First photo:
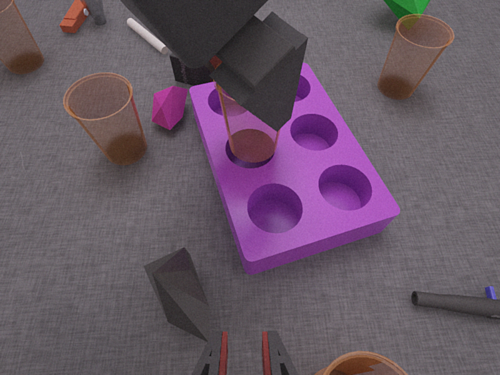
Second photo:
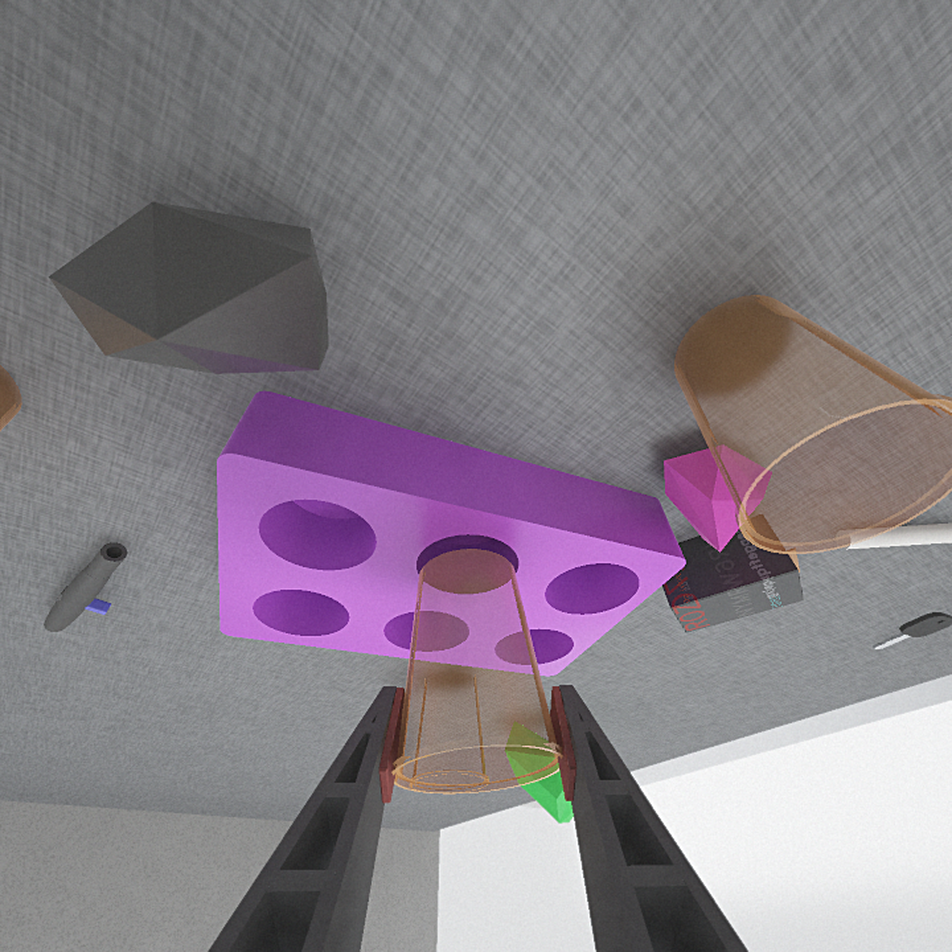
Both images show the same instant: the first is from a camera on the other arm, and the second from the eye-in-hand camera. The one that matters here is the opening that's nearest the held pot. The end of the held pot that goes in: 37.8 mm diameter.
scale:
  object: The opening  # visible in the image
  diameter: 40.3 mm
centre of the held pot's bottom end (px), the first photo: [253, 143]
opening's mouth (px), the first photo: [250, 147]
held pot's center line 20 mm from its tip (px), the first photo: [253, 126]
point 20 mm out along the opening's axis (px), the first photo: [250, 131]
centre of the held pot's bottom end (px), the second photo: [467, 578]
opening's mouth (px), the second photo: [467, 566]
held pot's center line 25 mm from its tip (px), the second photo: [470, 638]
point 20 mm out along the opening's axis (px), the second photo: [468, 613]
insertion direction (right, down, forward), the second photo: [-0.04, -0.70, 0.71]
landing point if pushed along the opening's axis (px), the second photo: [467, 571]
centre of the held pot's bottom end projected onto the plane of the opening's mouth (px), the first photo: [253, 146]
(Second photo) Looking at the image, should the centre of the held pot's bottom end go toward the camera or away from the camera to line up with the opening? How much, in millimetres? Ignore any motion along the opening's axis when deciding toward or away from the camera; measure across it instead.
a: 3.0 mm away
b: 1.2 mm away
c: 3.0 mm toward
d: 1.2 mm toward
c
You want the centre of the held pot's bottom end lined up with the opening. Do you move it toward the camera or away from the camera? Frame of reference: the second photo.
toward
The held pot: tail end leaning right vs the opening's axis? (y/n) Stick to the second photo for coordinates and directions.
yes
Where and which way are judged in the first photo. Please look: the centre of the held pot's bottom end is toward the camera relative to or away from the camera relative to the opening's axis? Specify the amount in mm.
away, 1.7 mm
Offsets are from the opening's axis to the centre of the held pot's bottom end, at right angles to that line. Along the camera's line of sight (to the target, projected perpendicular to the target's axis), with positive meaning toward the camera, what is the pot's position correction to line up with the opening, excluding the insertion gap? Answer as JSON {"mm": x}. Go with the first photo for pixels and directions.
{"mm": 1.7}
